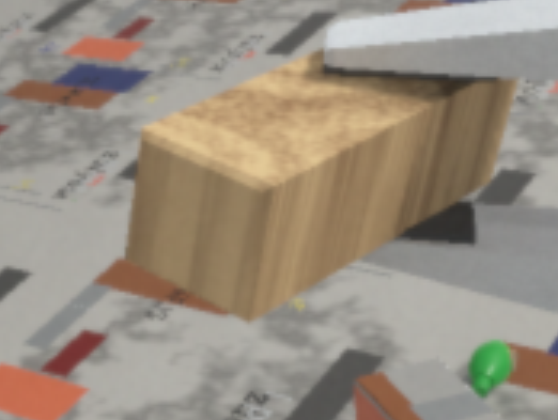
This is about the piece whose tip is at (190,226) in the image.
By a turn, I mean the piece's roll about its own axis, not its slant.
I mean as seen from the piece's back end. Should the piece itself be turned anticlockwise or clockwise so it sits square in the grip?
Clockwise
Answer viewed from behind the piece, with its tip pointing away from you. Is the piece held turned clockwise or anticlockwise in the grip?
Anticlockwise
